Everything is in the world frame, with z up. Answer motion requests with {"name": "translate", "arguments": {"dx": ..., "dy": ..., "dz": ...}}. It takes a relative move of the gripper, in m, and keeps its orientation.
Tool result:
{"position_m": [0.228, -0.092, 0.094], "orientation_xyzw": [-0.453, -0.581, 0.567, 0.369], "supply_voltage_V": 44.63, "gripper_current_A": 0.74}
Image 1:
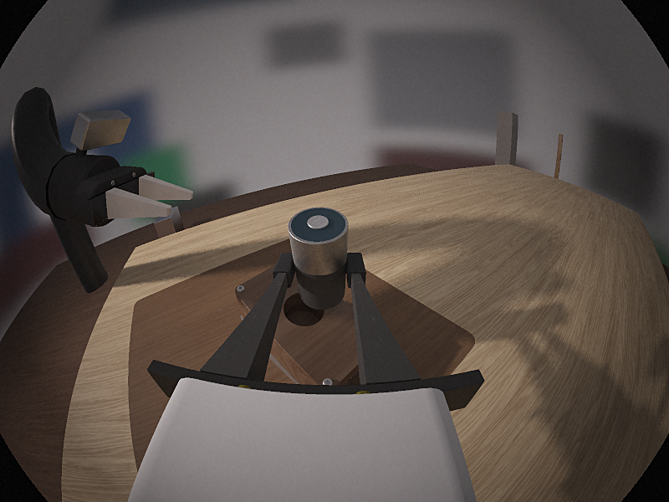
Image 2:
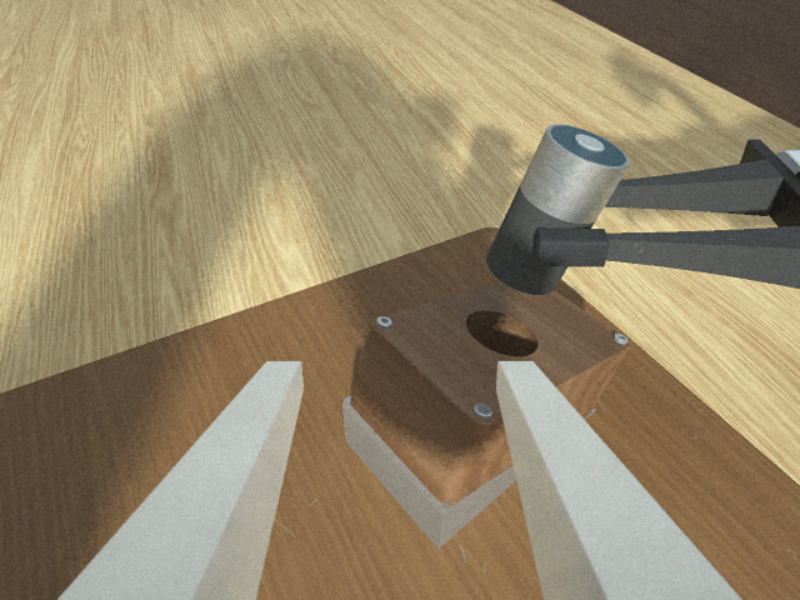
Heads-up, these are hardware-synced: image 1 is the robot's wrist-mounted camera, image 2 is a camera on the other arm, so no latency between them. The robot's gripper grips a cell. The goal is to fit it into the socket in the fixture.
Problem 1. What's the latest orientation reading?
[-0.453, -0.581, 0.567, 0.369]
